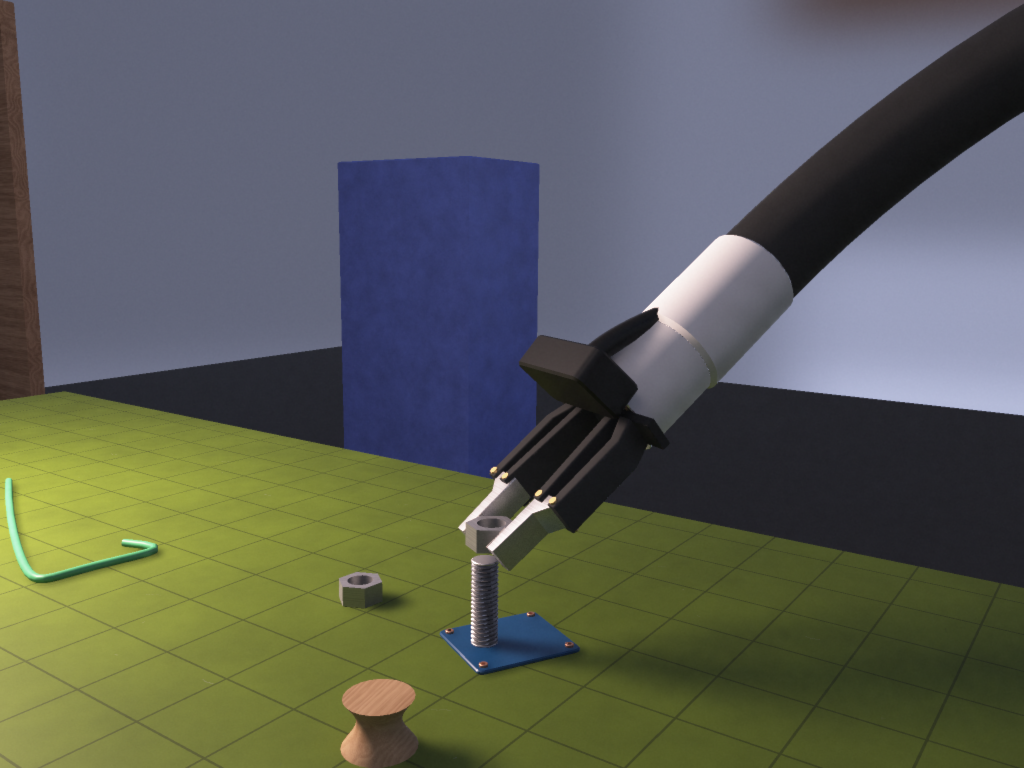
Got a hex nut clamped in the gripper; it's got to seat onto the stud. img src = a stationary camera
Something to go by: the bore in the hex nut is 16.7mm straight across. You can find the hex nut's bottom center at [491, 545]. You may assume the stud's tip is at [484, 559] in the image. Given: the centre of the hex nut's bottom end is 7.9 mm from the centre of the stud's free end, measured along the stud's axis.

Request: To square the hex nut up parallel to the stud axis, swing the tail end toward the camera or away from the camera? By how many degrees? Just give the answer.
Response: 0 degrees
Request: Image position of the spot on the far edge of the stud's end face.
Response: [484, 554]
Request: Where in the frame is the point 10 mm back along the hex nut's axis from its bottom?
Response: [491, 529]
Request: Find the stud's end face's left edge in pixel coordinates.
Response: [472, 559]
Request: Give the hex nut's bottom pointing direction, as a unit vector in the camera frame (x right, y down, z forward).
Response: [-0.01, 0.99, 0.17]
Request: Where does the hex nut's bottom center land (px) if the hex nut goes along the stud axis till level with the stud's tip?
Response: [491, 559]
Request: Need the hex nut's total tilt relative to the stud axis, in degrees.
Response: 0 degrees
